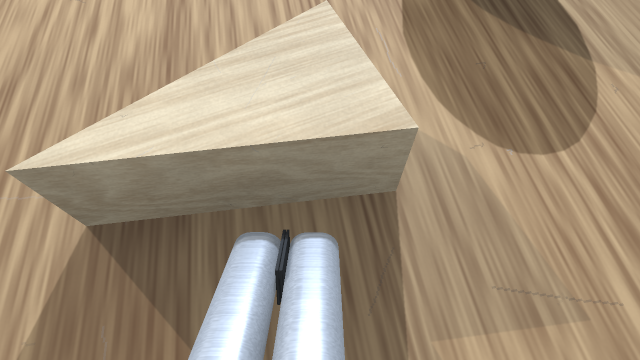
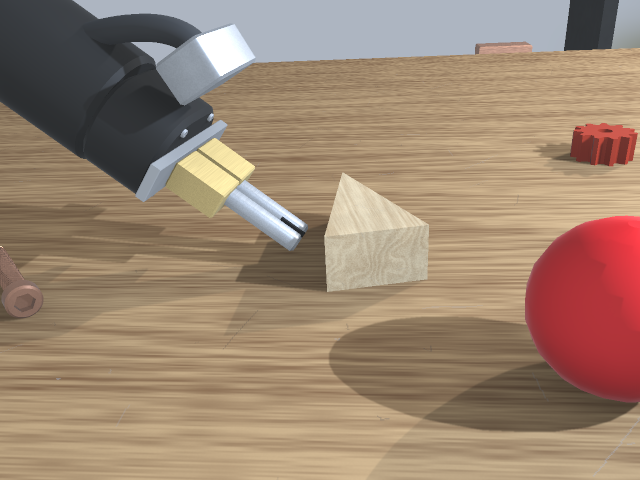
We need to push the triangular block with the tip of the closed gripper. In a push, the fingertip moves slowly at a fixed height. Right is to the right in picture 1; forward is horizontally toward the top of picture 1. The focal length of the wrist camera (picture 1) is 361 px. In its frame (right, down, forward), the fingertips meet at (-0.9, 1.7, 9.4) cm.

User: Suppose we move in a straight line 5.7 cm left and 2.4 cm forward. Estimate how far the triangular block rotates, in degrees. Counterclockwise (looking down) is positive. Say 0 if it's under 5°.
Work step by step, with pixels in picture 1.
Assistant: The push goes from (287, 244) to (98, 167).
In picture 1, it goes mostly left.
The center of mass is at (269, 128). Projected to the push's height, it's at (270, 133).
The push's line passes below the center of mass.
Pushing left, below the center of mass, turns it clockwise.
Answer: -13
